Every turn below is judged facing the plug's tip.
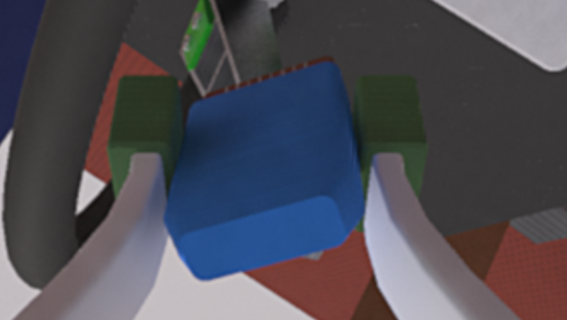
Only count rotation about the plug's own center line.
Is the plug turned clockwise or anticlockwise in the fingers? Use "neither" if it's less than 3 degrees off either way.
Clockwise
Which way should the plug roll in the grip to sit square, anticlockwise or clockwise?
Anticlockwise
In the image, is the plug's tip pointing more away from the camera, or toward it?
Away
